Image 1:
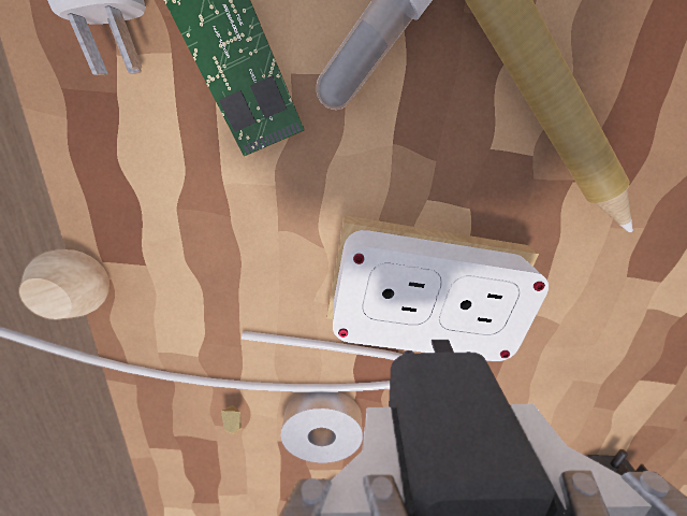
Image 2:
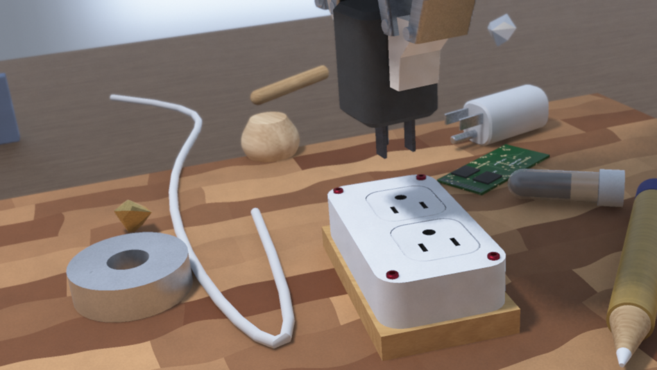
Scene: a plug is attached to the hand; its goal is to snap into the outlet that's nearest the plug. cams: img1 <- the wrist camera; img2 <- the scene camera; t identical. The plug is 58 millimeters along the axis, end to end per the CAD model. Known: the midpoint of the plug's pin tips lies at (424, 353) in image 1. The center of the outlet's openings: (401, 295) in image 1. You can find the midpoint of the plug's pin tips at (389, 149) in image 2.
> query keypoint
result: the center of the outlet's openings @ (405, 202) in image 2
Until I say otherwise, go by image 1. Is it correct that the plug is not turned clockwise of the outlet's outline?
Yes

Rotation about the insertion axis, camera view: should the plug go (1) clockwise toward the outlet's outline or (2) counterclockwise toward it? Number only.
1

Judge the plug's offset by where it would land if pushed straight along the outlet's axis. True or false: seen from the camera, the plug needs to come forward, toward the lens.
True

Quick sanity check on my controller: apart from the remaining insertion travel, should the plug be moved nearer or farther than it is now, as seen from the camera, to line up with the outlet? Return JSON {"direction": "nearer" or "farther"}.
{"direction": "nearer"}
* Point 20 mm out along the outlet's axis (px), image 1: (409, 323)
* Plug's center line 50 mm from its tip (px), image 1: (467, 494)
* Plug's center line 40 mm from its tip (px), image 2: (385, 50)
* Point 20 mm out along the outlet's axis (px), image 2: (403, 158)
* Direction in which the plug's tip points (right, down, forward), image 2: [0.07, 0.92, 0.40]
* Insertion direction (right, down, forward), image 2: [0.07, 0.92, 0.40]
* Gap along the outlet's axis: 27 mm
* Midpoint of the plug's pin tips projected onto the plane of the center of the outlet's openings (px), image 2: (392, 211)
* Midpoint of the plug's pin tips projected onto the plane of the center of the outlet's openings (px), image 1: (410, 311)
